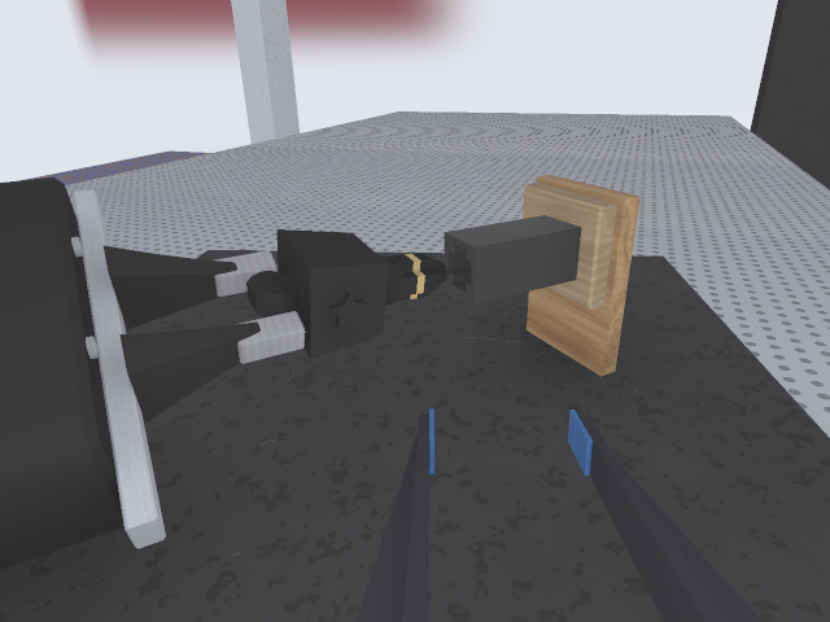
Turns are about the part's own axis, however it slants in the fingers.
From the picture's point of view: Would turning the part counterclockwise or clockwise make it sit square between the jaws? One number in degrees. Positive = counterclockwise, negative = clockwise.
-20
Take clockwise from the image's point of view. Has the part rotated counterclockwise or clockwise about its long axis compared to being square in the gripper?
Counterclockwise
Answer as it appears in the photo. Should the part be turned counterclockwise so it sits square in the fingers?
No
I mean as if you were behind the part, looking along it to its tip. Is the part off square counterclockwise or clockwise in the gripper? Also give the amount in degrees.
20° counterclockwise
